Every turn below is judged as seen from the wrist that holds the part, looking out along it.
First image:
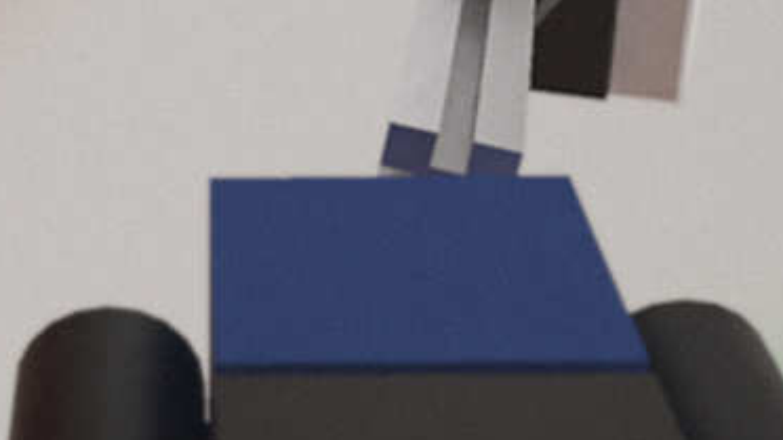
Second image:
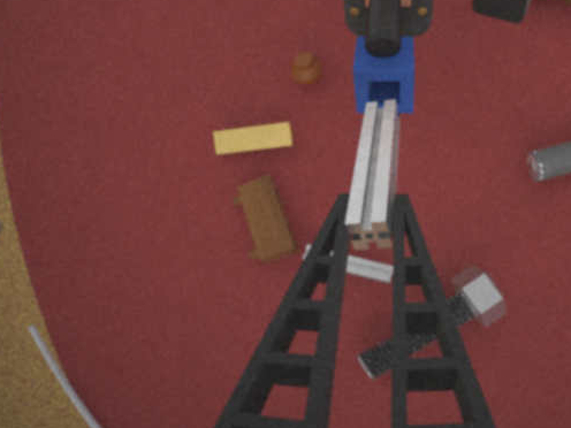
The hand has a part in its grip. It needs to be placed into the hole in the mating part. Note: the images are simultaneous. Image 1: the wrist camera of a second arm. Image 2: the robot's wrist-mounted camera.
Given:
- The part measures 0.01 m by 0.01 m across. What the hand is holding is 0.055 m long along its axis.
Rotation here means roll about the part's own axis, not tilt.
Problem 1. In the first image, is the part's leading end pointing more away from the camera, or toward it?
toward
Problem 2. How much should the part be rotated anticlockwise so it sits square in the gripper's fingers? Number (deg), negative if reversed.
-9
